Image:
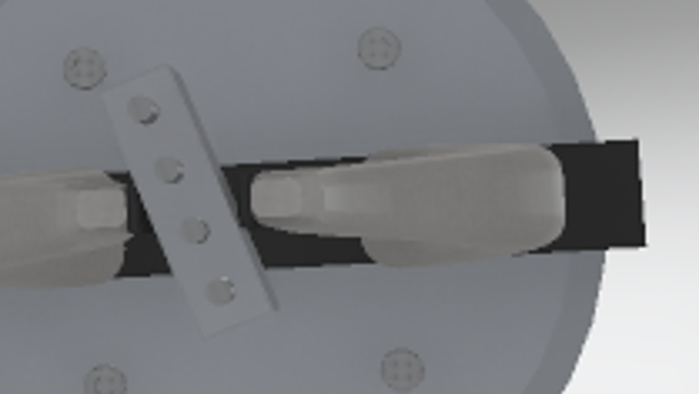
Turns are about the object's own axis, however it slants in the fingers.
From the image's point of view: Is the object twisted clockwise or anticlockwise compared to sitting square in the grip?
anticlockwise
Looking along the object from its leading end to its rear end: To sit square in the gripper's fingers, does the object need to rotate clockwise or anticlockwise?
clockwise
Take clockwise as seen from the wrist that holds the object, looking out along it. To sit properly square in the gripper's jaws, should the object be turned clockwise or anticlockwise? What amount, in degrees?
anticlockwise, 19 degrees
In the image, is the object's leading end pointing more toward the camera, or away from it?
toward
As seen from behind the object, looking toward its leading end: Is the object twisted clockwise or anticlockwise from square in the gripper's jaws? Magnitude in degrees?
clockwise, 19 degrees
